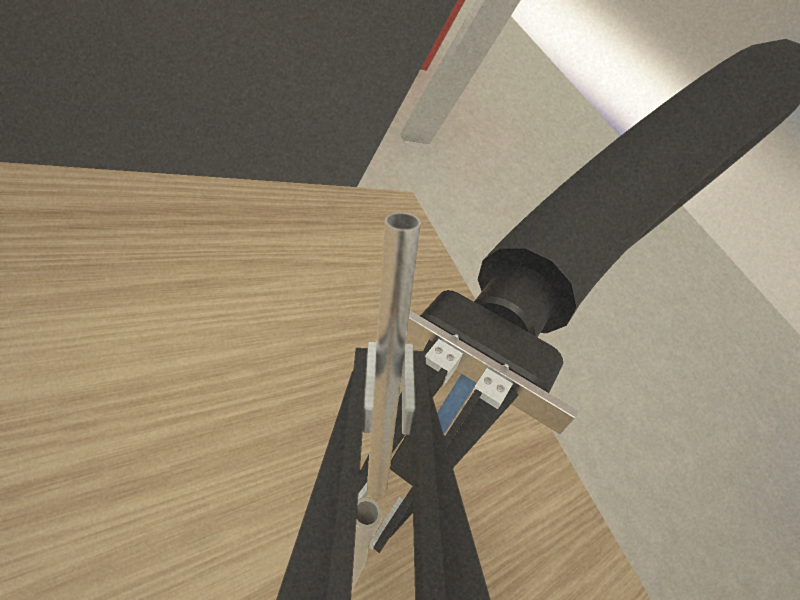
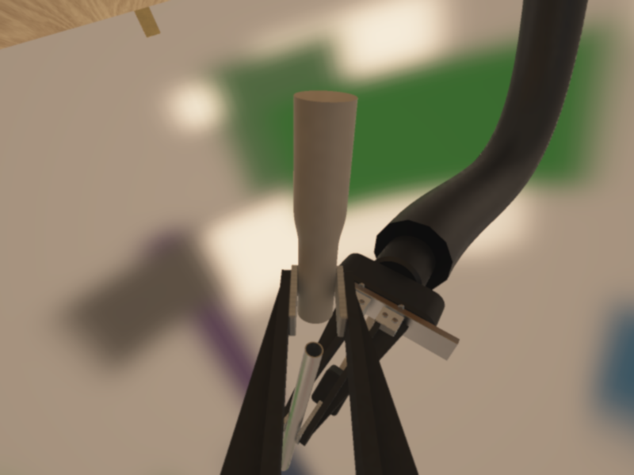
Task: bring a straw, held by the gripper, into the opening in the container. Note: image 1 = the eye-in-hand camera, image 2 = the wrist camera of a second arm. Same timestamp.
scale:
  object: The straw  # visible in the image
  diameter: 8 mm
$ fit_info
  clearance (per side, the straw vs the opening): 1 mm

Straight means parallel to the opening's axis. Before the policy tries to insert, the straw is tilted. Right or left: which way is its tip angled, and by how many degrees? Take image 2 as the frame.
Right, 7 degrees

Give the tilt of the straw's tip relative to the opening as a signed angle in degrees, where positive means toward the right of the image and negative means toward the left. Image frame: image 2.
+7°

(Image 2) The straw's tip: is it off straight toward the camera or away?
Toward, by 5°.

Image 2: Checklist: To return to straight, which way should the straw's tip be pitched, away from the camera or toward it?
The tip should be pitched 5° away from the camera.

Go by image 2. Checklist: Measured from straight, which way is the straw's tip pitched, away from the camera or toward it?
The tip is pitched 5° toward the camera.
